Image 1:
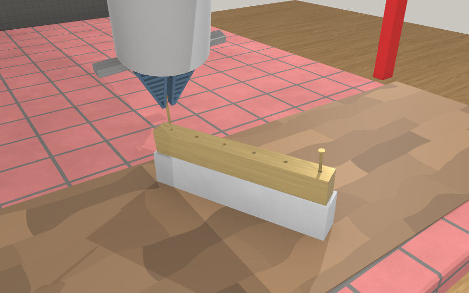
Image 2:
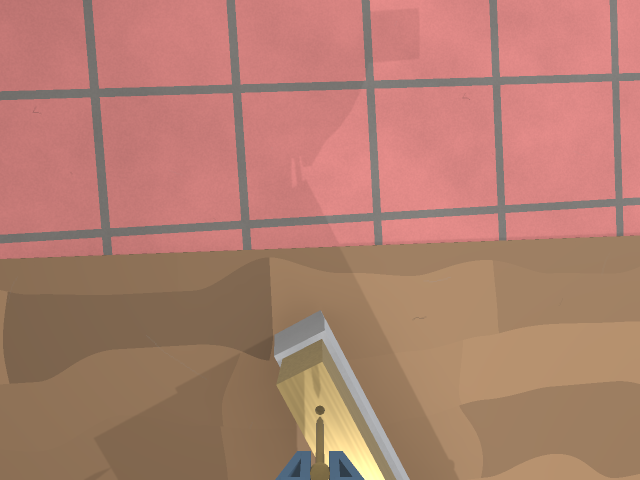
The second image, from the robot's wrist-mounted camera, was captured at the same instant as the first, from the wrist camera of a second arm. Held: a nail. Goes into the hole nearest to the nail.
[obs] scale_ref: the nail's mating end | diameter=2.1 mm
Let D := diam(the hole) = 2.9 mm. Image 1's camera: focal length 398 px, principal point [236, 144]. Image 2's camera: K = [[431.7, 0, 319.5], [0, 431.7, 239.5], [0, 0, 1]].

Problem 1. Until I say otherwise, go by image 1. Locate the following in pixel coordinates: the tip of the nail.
[170, 125]

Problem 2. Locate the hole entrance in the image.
[171, 129]

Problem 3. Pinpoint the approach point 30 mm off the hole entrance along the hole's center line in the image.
[165, 96]

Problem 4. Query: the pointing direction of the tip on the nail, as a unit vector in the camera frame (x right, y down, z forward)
[0.06, 0.82, 0.57]

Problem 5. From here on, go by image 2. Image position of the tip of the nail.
[319, 416]

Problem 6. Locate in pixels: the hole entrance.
[319, 410]

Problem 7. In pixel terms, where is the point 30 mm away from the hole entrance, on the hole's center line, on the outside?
[319, 474]

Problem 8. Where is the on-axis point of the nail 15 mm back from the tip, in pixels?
[319, 446]

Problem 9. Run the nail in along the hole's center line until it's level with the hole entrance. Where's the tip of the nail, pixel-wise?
[319, 410]

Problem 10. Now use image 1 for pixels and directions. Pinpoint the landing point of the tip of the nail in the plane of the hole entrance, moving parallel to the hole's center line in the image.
[171, 129]
